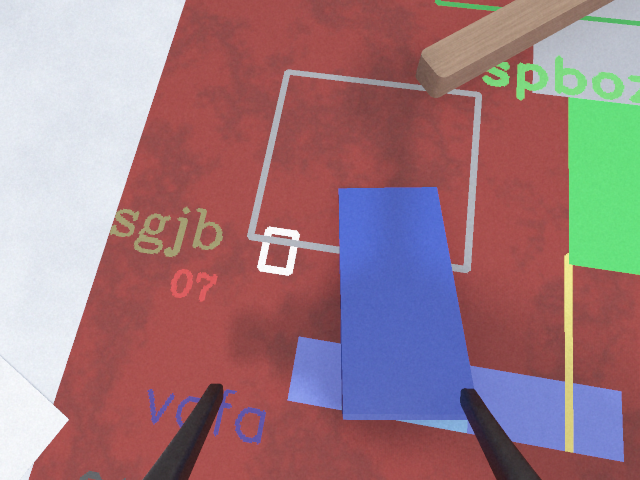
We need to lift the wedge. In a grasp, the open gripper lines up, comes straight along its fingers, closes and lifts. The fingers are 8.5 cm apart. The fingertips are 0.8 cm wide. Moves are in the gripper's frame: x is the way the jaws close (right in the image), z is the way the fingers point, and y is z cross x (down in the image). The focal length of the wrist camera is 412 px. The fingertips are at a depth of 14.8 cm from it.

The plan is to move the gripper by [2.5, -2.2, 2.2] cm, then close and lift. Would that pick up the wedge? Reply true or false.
false
